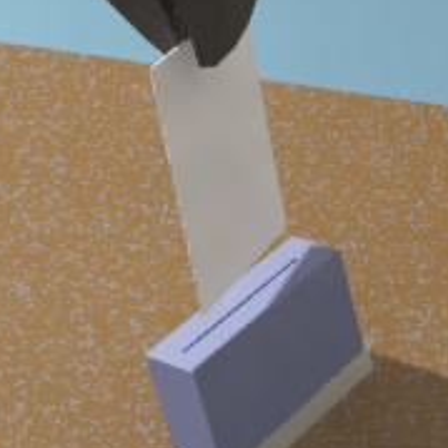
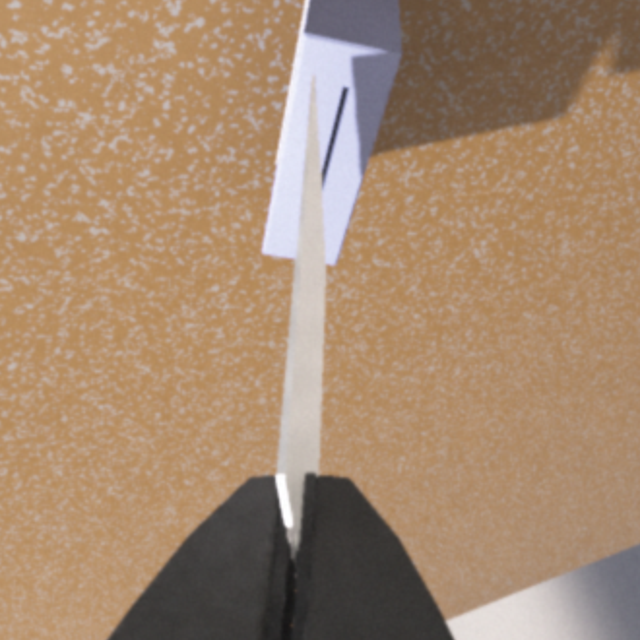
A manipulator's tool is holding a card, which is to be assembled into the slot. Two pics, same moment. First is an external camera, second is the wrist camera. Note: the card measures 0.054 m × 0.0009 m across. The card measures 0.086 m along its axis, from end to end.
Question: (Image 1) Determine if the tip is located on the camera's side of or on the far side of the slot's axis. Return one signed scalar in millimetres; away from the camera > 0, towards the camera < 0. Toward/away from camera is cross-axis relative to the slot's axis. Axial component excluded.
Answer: 6

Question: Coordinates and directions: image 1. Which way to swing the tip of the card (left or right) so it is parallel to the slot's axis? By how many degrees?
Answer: Right, 3.3°

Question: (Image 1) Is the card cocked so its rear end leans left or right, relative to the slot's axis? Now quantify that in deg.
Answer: Right, 3.3°

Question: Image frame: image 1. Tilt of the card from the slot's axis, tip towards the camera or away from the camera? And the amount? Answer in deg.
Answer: Towards, 1.1°

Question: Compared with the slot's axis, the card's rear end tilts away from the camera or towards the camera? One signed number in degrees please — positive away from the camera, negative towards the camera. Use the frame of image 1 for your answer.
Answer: 1.1

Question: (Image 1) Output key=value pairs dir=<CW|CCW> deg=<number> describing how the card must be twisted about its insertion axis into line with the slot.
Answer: dir=CW deg=13.5

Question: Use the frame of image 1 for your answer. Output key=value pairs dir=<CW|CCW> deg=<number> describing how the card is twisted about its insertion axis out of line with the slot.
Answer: dir=CCW deg=13.5

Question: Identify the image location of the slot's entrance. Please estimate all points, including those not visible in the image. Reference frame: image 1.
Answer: (241, 303)

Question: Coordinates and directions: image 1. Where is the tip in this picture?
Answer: (246, 270)

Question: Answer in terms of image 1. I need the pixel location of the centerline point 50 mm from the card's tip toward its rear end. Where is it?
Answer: (218, 134)

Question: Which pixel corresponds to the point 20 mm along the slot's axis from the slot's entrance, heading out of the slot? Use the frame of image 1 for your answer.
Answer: (227, 252)

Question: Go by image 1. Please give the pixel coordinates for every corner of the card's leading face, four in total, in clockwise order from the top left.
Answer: (282, 229), (285, 229), (206, 314), (204, 313)

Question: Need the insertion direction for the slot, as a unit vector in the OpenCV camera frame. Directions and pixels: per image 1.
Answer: [0.18, 0.90, 0.39]

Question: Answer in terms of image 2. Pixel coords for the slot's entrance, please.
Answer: (323, 176)

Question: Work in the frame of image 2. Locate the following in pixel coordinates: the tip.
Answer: (319, 176)

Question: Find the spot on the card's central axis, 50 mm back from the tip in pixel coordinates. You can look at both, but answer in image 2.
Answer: (310, 350)

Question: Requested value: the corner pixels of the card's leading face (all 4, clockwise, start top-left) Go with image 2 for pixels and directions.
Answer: (311, 80), (316, 80), (326, 253), (322, 253)

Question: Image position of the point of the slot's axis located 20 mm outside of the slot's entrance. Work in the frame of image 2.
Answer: (318, 233)

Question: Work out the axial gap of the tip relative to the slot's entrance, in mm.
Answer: 8 mm

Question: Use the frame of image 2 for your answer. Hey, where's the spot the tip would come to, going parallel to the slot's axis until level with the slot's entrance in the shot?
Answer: (321, 154)

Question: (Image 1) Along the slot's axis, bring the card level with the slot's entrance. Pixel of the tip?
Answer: (252, 291)

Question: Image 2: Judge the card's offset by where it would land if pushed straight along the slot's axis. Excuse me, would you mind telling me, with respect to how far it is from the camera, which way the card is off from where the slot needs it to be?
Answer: Too near the camera

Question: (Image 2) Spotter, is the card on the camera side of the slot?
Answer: Yes

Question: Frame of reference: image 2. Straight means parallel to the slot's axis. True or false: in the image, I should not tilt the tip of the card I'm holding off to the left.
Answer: True

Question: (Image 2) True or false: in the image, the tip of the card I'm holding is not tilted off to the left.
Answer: False
